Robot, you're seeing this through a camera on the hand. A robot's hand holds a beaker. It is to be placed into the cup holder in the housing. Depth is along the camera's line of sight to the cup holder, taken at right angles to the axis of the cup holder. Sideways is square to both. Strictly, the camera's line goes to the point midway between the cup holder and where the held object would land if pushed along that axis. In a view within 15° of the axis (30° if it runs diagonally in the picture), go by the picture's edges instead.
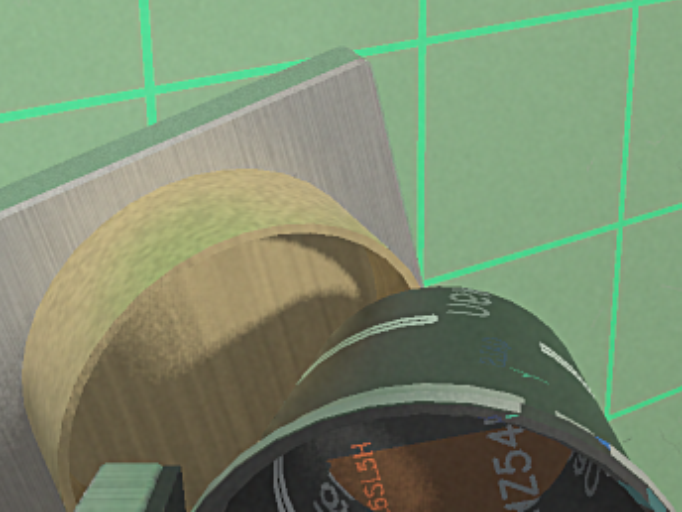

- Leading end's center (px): (444, 412)
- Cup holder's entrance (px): (262, 408)
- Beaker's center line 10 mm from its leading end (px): (442, 462)
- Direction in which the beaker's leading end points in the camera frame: [0.01, -0.29, 0.96]
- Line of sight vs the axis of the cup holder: 41.1 degrees
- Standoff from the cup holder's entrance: 15.3 mm
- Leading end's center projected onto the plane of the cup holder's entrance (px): (388, 353)
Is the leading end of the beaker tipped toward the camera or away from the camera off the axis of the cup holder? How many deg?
20.0 degrees away
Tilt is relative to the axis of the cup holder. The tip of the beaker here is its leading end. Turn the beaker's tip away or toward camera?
toward
